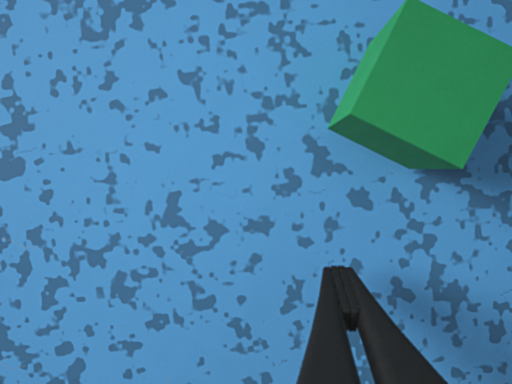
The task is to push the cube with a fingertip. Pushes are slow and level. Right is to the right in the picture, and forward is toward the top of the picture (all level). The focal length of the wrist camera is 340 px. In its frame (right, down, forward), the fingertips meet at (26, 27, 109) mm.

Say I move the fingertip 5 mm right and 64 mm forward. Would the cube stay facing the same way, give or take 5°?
No
